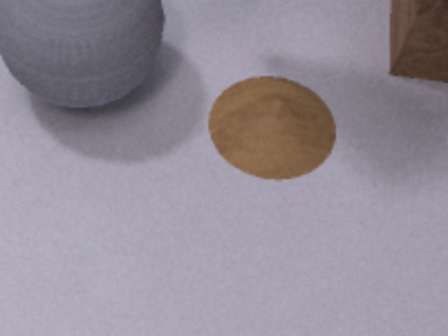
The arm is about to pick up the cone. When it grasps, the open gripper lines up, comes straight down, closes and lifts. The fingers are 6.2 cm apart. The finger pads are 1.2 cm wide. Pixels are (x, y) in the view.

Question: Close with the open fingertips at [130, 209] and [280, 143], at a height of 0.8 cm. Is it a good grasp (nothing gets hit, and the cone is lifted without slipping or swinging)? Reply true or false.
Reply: false
